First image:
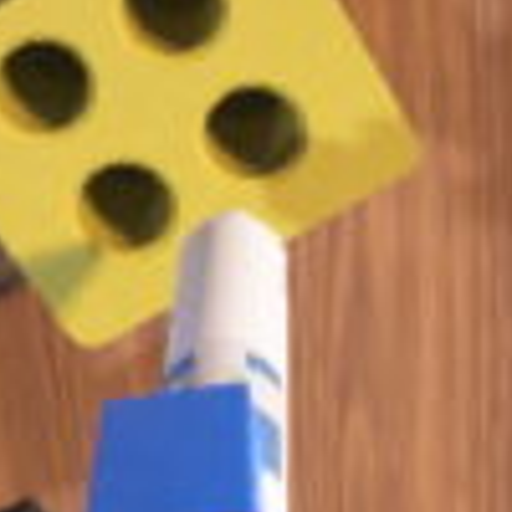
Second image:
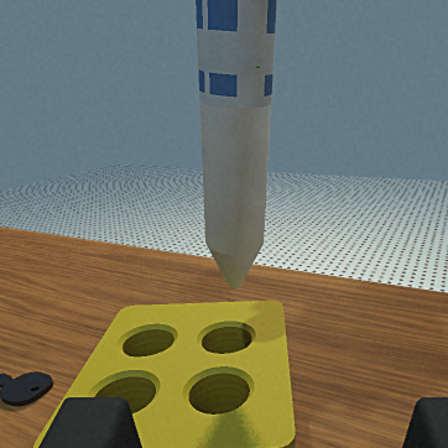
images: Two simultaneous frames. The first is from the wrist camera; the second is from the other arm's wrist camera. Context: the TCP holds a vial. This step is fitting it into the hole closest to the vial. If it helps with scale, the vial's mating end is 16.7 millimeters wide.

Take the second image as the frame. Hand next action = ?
Tilt the vial's back end 4.1 deg left and 7.5 deg farther from the camera, pivoting on its tip. Move the vial 4.2 mm left and 8.2 mm farther from the camera. Then slide it straight in.
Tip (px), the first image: [234, 220]
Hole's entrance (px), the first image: [251, 135]
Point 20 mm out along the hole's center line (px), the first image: [257, 166]
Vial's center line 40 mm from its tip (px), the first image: [227, 345]
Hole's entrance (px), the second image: [226, 336]
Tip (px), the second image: [234, 284]
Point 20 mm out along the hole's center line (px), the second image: [221, 285]
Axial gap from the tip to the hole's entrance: 23.7 mm
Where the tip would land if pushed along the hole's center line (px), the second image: [239, 348]
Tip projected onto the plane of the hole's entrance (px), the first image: [230, 178]
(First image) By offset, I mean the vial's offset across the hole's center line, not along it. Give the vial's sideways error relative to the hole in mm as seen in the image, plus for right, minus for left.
-5.0 mm
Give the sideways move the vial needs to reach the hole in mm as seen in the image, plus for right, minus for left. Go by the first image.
+5.0 mm
